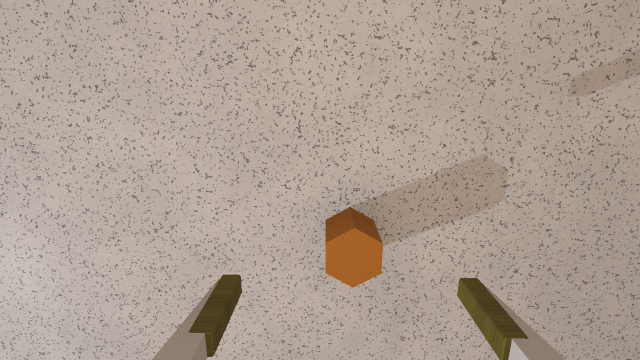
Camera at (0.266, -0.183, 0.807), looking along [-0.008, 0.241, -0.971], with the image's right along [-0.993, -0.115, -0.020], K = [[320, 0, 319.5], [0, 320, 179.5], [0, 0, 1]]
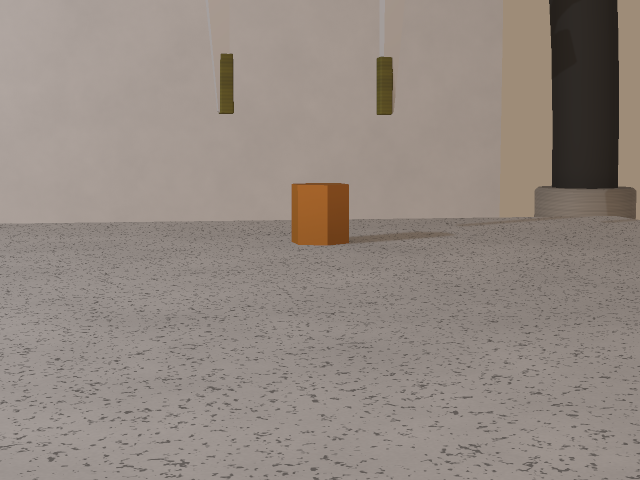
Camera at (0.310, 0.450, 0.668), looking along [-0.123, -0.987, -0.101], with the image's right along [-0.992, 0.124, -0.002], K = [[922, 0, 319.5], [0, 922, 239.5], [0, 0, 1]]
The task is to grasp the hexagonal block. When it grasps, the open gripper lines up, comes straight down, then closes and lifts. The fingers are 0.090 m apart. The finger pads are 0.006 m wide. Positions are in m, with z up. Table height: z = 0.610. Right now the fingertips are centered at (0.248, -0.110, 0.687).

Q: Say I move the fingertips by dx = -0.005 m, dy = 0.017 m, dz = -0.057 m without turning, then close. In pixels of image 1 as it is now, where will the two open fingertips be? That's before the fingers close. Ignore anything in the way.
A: (273, 258) and (422, 260)

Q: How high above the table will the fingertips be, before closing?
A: 0.021 m

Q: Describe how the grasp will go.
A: It's held firmly, and lifts cleanly.

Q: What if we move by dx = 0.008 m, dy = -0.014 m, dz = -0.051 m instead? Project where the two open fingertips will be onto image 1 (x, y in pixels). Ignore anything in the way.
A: (251, 210) and (412, 211)

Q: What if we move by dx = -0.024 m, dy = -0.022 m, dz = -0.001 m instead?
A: (303, 240) and (527, 243)

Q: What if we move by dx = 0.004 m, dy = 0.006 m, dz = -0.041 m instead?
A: (252, 251) and (417, 253)

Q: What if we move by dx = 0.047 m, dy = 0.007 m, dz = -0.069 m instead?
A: (194, 225) and (336, 227)

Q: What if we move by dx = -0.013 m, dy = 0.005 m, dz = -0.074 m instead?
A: (290, 230) and (430, 231)

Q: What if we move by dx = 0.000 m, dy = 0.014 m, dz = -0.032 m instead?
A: (255, 274) and (427, 276)

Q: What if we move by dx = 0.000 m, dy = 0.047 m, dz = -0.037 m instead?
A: (254, 321) and (412, 323)
